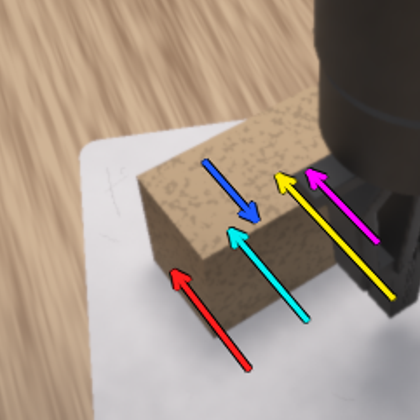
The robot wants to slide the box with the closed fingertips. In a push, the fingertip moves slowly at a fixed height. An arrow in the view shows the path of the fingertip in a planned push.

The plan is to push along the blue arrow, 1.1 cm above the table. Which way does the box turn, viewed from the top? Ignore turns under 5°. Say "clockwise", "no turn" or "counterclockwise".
no turn
